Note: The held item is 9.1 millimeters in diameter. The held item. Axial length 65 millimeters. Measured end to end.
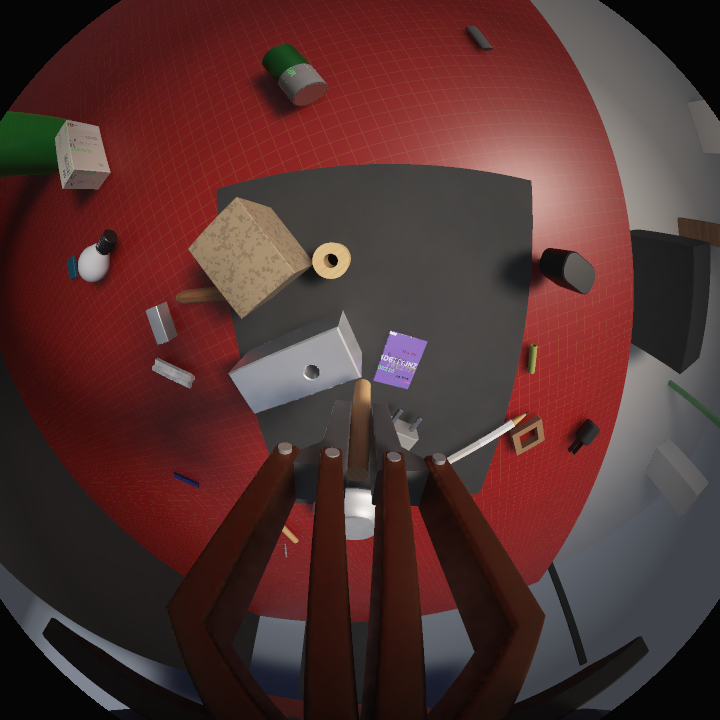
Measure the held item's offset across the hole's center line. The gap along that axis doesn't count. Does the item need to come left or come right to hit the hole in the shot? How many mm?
Left, 31.4 mm
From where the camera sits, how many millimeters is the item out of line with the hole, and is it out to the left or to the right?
31.4 mm, to the right
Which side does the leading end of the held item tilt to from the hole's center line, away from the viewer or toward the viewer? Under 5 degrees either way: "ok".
ok
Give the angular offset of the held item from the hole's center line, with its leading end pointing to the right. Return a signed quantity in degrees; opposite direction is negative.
1.7
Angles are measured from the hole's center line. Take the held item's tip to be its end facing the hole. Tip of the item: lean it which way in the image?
Left
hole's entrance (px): (311,372)
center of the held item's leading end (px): (362,386)
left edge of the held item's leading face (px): (355,384)
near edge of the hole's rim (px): (312,365)
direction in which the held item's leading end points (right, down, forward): [0.05, -0.43, 0.90]
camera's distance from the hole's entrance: 16.7 cm
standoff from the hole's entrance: 11.7 mm
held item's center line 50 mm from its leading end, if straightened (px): (362,445)
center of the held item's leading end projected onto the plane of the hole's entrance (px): (362,376)
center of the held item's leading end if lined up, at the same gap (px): (308,381)
